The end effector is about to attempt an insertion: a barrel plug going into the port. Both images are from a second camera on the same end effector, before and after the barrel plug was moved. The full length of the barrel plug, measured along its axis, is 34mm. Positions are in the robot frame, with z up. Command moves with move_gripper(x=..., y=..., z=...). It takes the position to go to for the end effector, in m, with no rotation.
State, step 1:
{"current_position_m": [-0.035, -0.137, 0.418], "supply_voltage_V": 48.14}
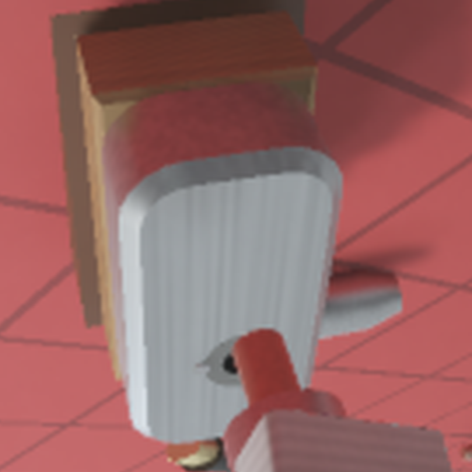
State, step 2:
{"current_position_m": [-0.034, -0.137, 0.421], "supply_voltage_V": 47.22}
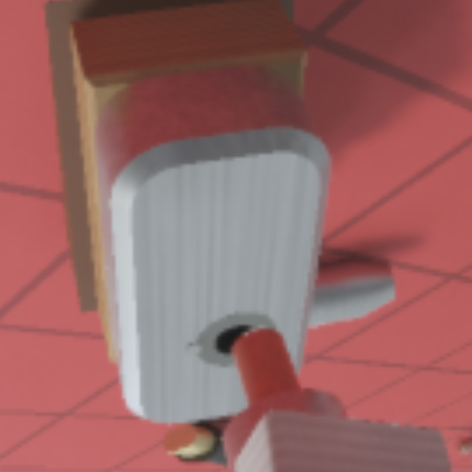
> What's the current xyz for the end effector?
[-0.034, -0.137, 0.421]
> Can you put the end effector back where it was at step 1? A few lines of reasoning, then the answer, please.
Now at [-0.034, -0.137, 0.421]
Move by [-0.001, 0.000, -0.003]
x: -0.034 - 0.001 = -0.035
y: -0.137 + 0.000 = -0.137
z: 0.421 - 0.003 = 0.418
=> move_gripper(x=-0.035, y=-0.137, z=0.418)
